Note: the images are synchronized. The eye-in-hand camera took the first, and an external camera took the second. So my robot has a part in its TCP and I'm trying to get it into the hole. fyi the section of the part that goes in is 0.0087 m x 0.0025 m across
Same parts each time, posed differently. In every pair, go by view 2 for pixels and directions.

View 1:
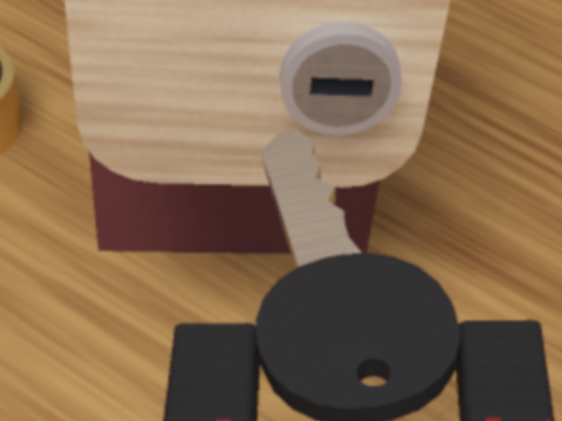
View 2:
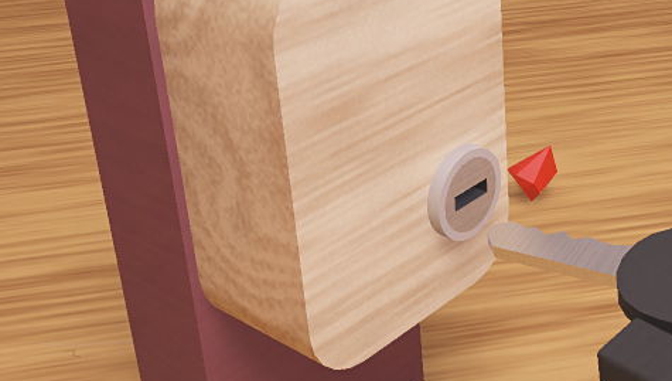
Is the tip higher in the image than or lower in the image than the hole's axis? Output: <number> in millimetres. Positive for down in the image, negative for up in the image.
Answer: 5.3
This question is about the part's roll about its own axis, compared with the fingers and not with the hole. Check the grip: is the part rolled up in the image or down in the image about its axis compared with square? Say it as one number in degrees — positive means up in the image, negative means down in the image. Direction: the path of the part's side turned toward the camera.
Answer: 0
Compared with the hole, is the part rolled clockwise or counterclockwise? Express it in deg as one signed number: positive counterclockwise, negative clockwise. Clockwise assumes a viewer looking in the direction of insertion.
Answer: 7
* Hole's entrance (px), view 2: [471, 194]

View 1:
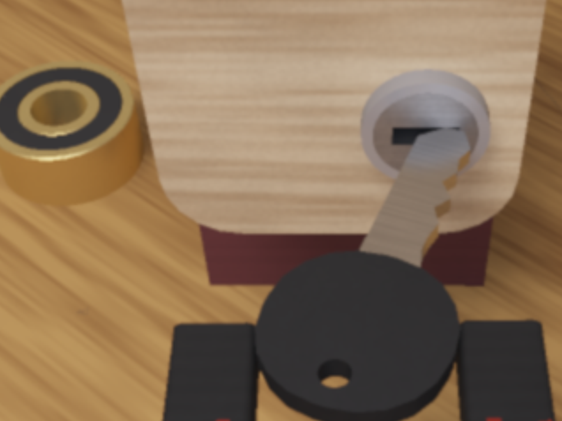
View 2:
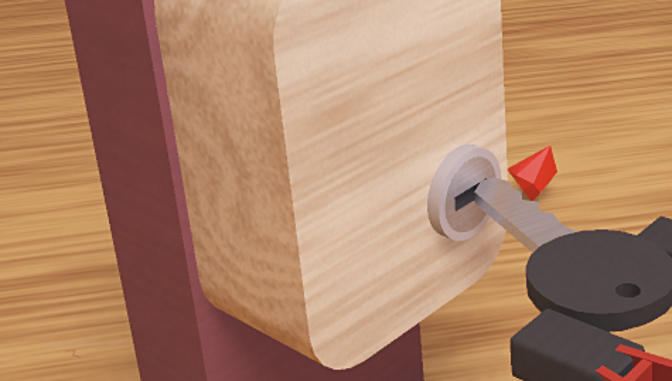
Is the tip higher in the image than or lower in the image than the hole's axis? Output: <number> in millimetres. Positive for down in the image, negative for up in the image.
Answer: -2.7
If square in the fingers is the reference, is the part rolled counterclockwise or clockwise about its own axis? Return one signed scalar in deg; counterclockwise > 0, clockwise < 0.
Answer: 0
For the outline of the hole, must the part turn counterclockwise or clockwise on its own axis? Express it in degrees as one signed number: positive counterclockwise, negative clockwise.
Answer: 0
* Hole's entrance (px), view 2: [471, 194]

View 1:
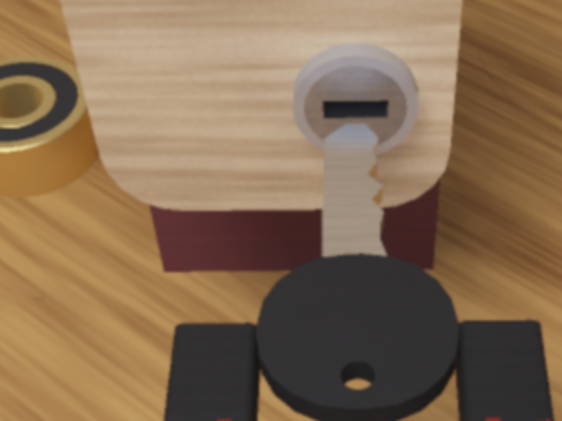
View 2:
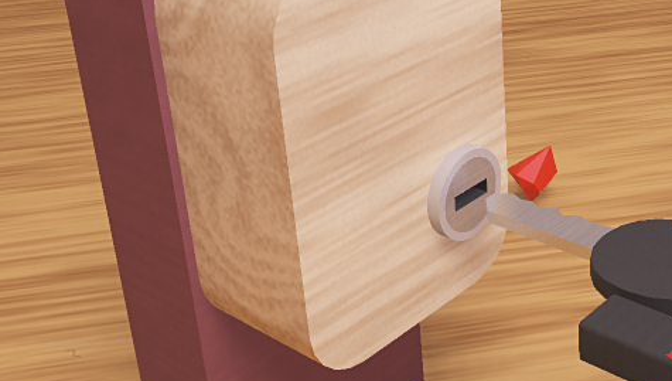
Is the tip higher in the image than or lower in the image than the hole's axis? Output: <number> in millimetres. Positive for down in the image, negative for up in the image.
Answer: 0.0
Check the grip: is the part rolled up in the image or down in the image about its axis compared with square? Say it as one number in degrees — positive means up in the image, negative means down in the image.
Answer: 0
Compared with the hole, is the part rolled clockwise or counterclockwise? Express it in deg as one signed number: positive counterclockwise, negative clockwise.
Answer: 0
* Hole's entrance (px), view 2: [471, 194]

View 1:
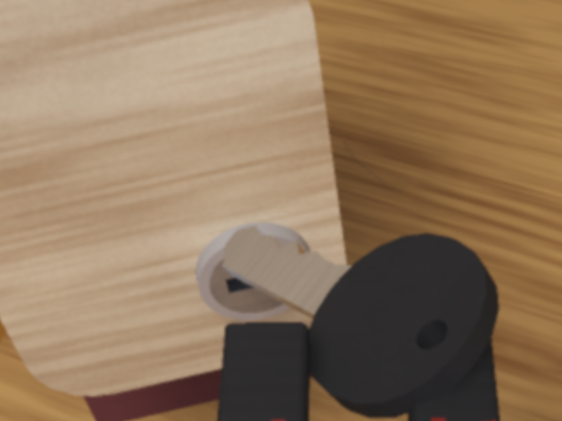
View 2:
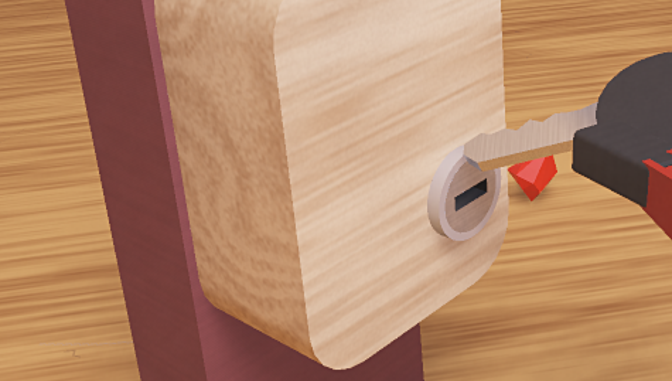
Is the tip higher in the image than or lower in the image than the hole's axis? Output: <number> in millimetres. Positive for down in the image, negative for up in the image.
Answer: -6.8
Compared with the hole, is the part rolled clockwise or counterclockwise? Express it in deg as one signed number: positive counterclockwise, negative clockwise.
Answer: 24
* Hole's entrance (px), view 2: [471, 194]
